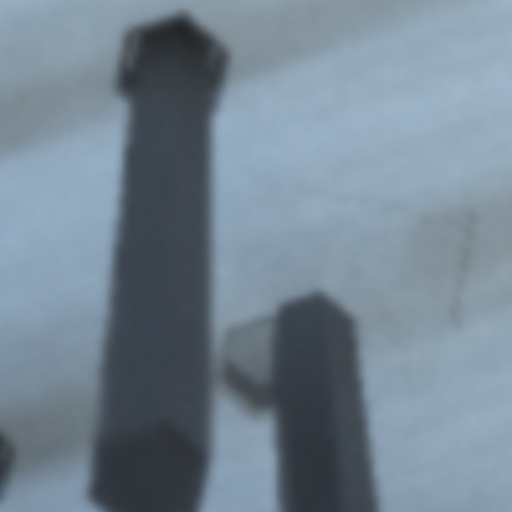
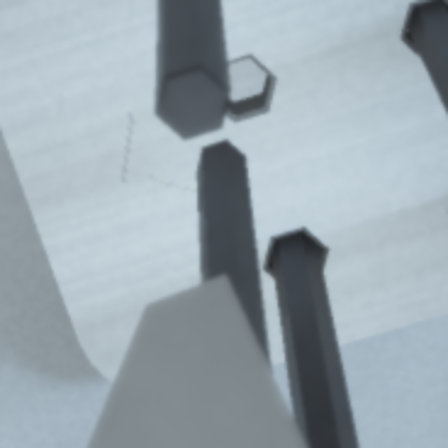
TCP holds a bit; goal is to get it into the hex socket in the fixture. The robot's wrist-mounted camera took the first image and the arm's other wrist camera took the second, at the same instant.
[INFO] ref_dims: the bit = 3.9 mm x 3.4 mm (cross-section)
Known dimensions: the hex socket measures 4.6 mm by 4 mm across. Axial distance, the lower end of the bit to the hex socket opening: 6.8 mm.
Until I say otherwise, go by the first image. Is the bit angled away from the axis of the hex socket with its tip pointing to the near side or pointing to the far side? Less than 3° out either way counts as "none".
none

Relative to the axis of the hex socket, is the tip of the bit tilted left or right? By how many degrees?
0°

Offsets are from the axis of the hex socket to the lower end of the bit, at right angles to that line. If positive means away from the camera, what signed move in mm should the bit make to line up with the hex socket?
+4 mm
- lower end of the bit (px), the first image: x=312, y=330
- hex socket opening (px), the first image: x=269, y=368
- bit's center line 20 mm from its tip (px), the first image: x=325, y=480
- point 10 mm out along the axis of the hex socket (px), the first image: x=272, y=436
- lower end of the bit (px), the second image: x=221, y=163
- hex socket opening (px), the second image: x=242, y=88
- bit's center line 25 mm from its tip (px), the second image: x=230, y=278
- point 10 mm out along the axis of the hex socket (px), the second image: x=247, y=124
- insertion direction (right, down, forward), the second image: [0.00, -0.42, 0.91]
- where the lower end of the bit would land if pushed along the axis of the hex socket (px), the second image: x=219, y=137
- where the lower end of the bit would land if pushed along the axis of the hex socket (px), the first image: x=308, y=287

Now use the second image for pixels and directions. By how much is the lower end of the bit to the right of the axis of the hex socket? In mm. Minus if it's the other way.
-2

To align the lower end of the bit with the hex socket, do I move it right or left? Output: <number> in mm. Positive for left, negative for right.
-2
